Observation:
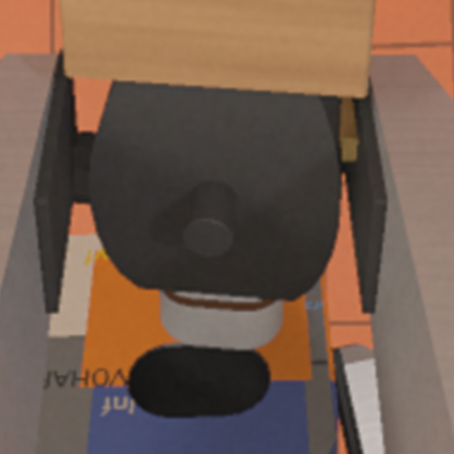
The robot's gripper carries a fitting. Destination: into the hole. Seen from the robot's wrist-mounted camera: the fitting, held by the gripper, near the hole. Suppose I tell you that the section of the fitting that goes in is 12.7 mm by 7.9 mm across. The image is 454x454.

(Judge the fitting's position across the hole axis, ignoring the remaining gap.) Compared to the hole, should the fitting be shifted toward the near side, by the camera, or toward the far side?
Toward the near side, 4.1 mm.
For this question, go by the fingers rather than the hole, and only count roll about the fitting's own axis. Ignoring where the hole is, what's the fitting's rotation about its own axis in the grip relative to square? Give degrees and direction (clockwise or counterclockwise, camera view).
6° clockwise
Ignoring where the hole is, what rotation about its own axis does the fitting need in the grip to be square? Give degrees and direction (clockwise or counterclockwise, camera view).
6° counterclockwise
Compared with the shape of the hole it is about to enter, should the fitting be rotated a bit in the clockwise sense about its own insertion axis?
No
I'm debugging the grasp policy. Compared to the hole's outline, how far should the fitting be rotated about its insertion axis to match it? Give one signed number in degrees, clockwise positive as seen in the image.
-6°
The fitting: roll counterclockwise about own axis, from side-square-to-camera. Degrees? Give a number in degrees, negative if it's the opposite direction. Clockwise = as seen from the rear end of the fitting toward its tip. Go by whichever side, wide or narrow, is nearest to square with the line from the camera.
-6
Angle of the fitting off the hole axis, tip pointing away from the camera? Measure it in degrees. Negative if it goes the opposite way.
0
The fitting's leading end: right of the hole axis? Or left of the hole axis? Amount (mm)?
right, 2.8 mm
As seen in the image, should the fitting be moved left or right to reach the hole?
Left
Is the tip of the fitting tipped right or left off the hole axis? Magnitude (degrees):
left, 3 degrees
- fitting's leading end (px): [221, 320]
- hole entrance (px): [198, 378]
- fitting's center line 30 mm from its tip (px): [223, 87]
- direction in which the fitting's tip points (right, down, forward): [-0.01, 0.80, 0.60]
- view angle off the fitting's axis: 43 degrees
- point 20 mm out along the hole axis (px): [187, 235]
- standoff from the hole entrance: 4.0 mm
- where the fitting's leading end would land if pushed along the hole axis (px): [222, 346]
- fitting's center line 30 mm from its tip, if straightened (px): [206, 87]
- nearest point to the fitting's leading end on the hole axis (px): [196, 351]
